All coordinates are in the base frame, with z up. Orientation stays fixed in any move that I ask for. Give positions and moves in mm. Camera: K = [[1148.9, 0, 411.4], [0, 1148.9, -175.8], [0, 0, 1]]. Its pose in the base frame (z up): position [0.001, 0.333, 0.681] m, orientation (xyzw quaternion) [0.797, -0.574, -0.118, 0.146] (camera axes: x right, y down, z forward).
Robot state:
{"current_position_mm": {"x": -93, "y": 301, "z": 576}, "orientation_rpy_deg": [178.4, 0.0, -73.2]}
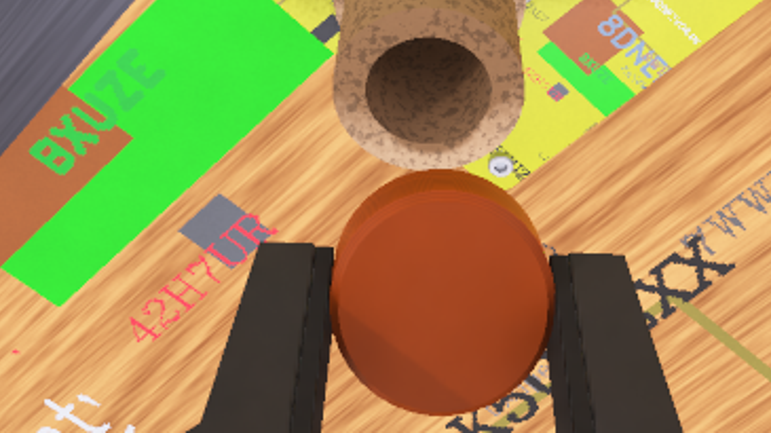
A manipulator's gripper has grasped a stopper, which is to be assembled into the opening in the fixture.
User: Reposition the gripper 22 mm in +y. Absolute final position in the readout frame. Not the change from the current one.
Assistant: {"x": -93, "y": 323, "z": 576}
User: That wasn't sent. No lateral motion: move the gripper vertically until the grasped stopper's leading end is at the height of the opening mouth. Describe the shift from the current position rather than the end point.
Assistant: {"x": 0, "y": 0, "z": -19}
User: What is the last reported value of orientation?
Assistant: [178.4, 0.0, -73.2]
